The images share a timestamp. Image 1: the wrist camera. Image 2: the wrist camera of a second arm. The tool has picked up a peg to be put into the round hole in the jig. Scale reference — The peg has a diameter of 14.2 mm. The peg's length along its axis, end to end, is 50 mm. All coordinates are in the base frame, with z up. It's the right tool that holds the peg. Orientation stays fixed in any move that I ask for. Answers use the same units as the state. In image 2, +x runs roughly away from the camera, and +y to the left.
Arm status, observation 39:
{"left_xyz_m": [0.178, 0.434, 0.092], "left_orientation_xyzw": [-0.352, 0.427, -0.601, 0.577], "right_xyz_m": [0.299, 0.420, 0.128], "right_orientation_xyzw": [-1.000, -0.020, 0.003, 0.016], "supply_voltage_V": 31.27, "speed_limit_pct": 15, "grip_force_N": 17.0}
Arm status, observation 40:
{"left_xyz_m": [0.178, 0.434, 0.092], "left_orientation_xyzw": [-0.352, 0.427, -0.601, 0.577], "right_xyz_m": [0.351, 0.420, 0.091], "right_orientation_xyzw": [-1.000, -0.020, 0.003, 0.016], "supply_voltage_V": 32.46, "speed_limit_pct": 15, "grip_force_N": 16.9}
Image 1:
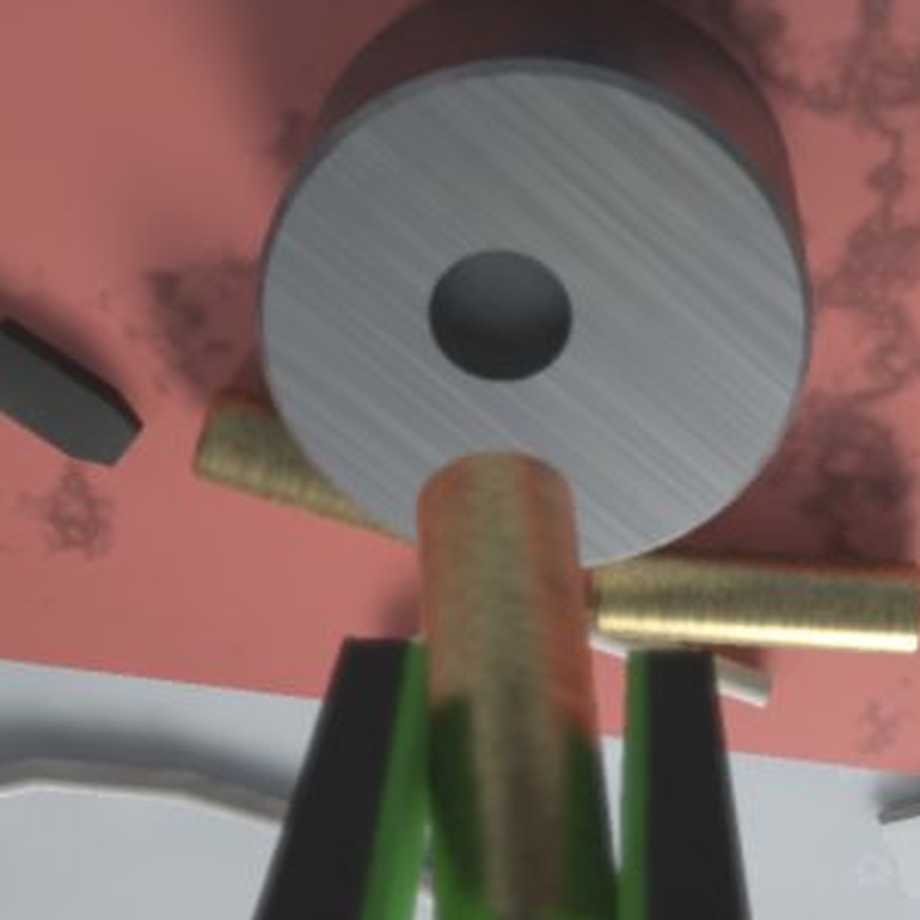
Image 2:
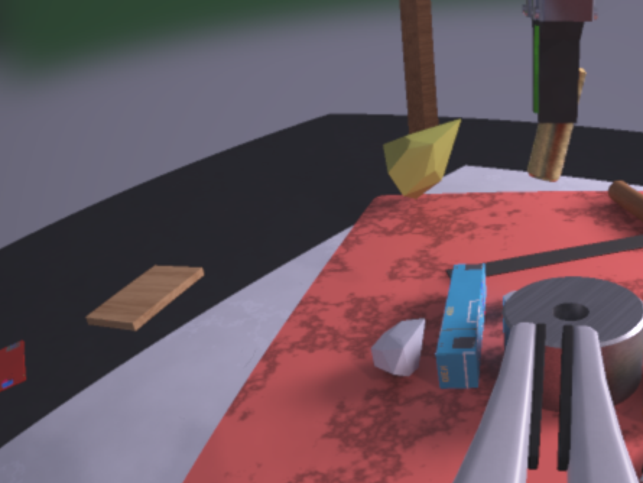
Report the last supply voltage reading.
32.46 V
